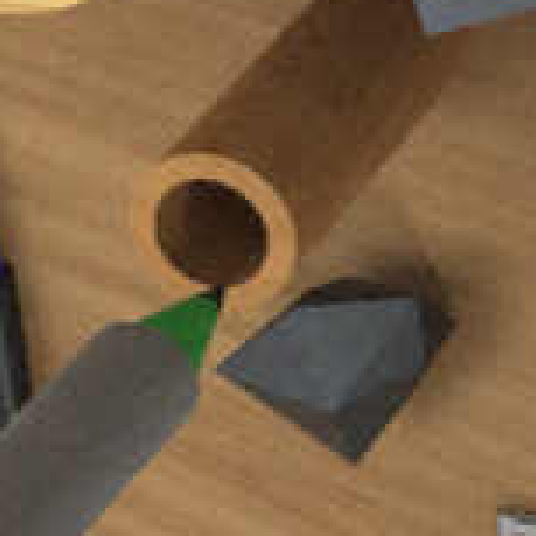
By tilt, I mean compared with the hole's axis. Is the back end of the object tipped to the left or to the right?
left
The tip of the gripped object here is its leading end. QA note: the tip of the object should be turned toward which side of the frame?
Left
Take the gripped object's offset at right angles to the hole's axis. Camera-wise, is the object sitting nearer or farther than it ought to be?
nearer
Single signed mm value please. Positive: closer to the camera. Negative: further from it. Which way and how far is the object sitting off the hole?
15.0
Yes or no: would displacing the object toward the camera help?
No
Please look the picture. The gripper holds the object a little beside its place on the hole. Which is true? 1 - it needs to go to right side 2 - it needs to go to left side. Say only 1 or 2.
2
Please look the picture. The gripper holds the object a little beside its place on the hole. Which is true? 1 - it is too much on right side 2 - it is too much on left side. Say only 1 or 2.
1
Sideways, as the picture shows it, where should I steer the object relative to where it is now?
Further left
